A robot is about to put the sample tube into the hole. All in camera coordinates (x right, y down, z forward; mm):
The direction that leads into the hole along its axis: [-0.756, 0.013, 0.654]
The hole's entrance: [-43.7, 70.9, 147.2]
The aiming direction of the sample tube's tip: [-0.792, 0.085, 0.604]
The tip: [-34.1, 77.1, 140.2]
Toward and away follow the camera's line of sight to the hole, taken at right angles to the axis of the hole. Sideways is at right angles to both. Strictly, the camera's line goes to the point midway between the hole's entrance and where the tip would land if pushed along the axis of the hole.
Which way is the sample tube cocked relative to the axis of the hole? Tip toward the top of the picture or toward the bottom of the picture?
down
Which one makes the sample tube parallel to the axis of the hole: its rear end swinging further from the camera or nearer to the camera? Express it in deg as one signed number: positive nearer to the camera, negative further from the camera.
0.0
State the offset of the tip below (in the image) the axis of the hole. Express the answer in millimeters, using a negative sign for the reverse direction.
+4.1
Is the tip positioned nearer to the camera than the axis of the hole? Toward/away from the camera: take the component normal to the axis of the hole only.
no
